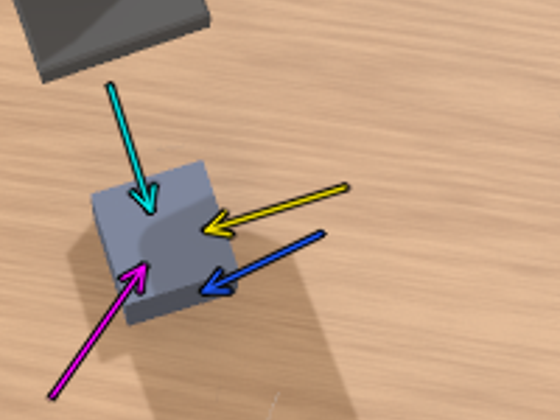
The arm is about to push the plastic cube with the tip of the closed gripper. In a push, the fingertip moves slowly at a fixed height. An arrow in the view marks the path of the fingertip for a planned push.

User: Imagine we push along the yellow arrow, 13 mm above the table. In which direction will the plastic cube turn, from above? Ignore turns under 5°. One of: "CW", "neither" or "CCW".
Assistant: neither
